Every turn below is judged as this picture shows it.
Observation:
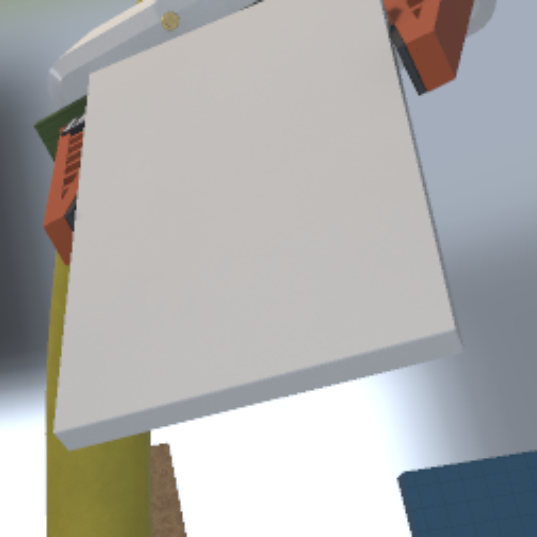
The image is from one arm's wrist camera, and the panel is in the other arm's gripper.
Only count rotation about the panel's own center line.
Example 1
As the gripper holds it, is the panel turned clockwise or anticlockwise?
Clockwise
